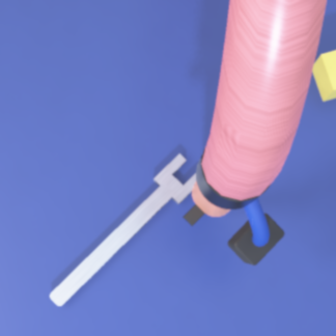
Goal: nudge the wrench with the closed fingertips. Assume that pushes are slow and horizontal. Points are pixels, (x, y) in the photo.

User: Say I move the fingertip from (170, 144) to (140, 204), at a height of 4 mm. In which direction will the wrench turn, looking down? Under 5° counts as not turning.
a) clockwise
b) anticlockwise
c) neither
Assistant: c

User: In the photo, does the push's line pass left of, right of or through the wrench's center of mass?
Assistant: Through it
